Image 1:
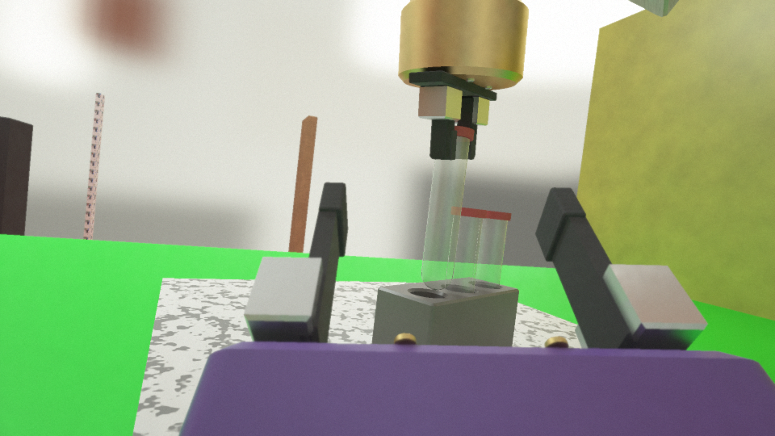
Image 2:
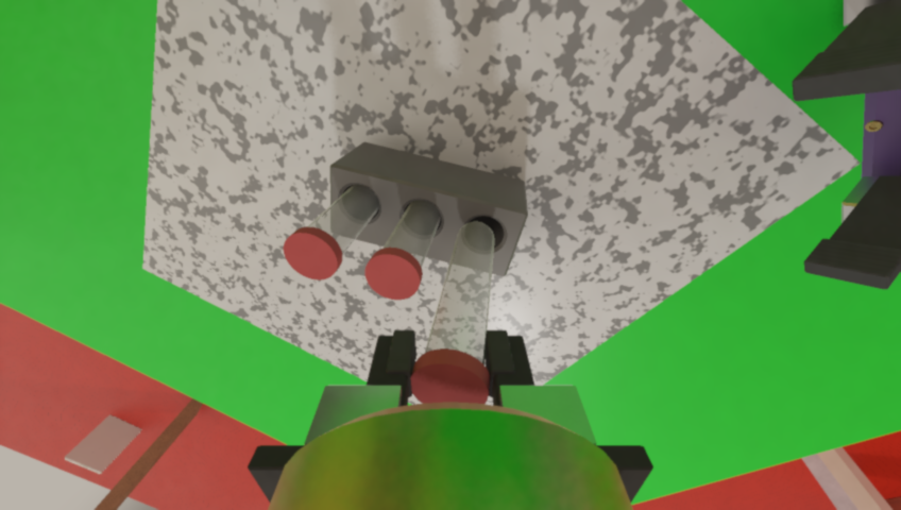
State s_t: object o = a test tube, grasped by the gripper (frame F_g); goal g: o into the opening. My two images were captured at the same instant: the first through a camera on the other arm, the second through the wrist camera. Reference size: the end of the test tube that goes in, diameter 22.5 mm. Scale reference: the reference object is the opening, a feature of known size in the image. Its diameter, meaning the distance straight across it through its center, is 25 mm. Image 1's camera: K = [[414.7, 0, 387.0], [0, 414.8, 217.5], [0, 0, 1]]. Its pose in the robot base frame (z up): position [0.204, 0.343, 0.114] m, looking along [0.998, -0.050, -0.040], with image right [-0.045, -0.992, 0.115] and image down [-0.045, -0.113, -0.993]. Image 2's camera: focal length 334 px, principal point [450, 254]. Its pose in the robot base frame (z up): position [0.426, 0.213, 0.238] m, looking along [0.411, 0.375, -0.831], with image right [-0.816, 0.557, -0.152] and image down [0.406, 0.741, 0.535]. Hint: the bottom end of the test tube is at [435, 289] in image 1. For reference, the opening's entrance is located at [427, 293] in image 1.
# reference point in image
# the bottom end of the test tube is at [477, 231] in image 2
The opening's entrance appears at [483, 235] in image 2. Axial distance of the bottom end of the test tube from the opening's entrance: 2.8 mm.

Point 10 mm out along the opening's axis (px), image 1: [429, 278]
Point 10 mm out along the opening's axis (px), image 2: [482, 243]
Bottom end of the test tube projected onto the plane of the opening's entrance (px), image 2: [477, 229]
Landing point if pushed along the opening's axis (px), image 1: [434, 293]
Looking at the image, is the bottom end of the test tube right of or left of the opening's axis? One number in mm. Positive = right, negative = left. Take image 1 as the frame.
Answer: 5.0
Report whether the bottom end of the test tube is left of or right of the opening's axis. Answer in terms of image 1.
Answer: Right
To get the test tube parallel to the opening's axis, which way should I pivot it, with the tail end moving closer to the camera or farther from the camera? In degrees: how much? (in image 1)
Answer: 0°
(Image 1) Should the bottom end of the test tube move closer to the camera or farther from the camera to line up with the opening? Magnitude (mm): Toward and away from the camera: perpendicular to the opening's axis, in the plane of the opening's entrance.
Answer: 2.4 mm closer
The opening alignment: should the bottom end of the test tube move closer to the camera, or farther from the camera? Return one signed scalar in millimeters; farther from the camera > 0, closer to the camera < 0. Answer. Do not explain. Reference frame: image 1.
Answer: -2.4
